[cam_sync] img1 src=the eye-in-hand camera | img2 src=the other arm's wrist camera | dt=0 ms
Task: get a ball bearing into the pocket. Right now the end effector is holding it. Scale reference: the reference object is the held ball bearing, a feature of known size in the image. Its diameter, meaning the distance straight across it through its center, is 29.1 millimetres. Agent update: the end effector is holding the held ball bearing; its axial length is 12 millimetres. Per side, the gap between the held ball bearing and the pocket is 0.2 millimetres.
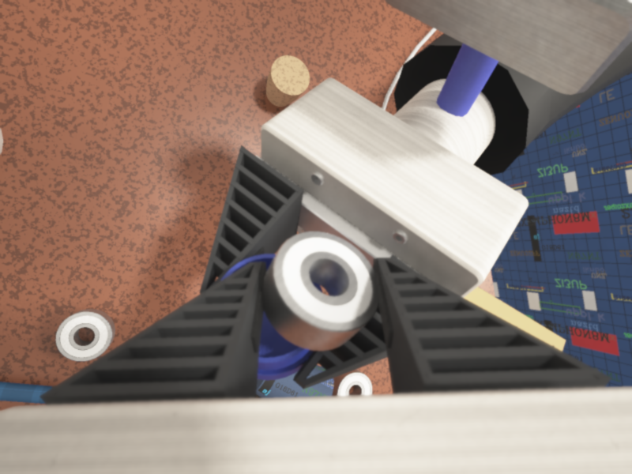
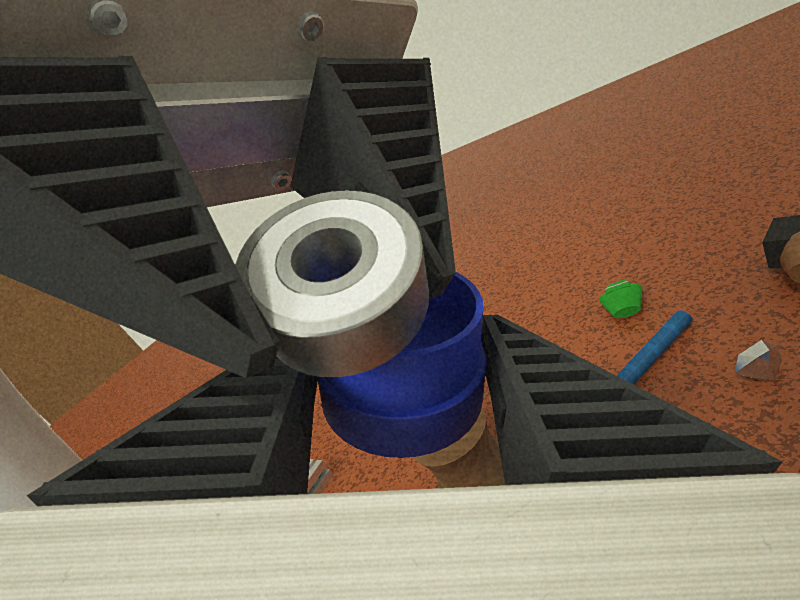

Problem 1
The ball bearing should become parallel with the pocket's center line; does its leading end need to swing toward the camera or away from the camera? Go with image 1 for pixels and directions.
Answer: away
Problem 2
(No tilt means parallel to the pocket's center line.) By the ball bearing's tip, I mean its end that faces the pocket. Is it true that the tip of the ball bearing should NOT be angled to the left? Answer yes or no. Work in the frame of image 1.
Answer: yes
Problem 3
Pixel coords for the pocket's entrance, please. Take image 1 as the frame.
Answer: [269, 304]
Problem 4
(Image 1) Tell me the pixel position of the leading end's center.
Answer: [312, 299]
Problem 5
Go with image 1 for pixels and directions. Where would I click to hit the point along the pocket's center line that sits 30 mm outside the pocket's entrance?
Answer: [265, 261]
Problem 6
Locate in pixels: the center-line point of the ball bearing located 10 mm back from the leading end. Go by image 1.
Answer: [326, 280]
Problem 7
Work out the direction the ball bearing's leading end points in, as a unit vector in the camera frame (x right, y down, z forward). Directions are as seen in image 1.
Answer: [-0.37, 0.59, 0.72]
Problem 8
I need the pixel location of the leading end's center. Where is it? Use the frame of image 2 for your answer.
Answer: [344, 300]
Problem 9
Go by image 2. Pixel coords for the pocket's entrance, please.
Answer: [398, 301]
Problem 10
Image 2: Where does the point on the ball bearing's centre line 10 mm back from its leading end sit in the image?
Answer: [329, 262]
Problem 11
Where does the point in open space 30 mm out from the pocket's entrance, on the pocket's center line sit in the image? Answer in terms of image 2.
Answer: [392, 142]
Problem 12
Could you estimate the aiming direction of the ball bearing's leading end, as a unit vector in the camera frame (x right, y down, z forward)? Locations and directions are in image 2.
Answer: [0.13, 0.59, 0.79]
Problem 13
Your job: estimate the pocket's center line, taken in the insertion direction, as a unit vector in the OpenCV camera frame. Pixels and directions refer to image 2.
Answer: [0.03, 0.83, 0.56]
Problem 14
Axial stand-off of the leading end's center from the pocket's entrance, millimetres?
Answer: 6 mm
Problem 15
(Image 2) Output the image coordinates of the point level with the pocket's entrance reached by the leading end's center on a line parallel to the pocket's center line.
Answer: [347, 327]
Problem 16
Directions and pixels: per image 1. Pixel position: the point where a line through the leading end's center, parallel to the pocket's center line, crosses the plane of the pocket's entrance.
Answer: [310, 305]
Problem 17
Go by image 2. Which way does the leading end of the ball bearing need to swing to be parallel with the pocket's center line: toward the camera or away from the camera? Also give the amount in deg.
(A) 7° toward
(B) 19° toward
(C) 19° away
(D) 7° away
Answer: B
